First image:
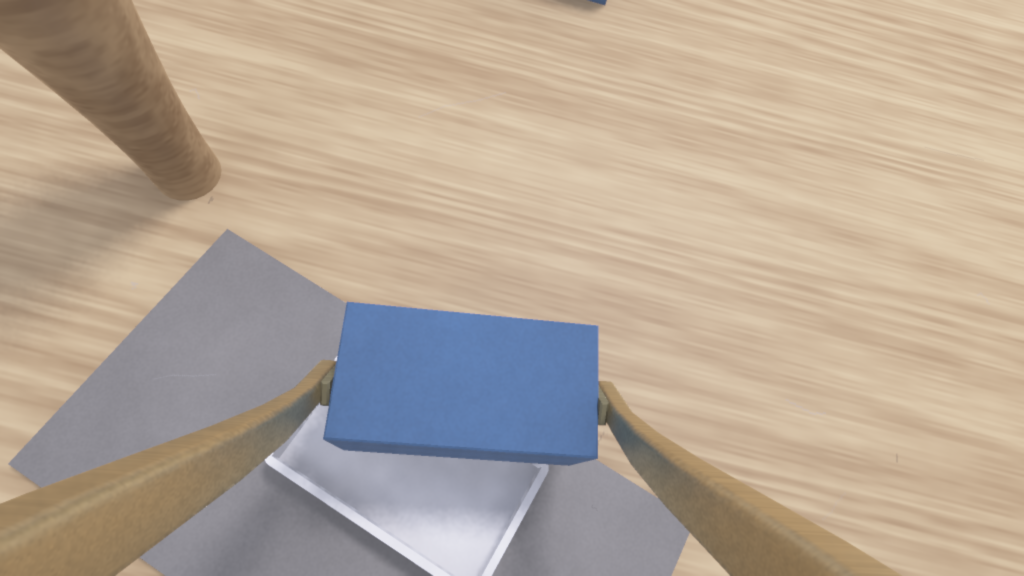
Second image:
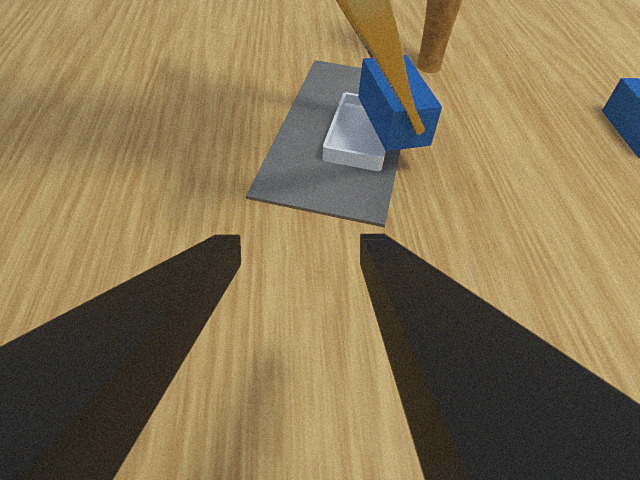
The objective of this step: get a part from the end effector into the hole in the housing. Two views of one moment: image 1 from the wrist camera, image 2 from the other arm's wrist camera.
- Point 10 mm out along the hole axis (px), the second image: (364, 108)
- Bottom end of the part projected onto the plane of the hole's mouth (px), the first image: (463, 405)
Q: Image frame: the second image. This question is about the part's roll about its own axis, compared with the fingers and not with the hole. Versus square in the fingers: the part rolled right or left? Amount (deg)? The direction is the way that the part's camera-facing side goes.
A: 0°
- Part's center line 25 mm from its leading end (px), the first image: (470, 378)
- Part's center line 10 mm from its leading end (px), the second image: (395, 105)
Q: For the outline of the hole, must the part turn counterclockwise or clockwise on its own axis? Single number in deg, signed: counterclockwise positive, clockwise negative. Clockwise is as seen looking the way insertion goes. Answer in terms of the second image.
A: -28
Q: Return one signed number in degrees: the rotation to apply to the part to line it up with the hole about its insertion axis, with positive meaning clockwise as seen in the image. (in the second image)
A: 28
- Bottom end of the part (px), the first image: (463, 399)
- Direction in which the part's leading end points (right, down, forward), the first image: [-0.13, 0.35, 0.93]
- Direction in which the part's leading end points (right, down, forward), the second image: [-0.05, 0.64, 0.76]
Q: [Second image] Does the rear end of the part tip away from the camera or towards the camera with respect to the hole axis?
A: Towards
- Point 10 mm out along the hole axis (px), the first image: (406, 458)
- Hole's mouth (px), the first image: (409, 461)
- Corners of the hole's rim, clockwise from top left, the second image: (345, 93), (393, 102), (380, 156), (326, 145)
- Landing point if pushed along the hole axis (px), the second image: (390, 131)
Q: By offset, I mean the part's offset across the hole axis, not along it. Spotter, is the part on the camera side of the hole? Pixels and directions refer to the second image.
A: Yes
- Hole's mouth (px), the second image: (362, 122)
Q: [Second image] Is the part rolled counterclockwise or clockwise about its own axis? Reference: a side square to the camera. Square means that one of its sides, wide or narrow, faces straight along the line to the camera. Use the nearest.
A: Counterclockwise
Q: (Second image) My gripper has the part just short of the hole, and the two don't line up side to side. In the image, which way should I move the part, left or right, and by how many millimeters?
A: Left, 17.2 mm
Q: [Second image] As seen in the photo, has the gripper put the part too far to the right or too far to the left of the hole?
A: It has put it too far to the right.
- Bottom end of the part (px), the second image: (392, 120)
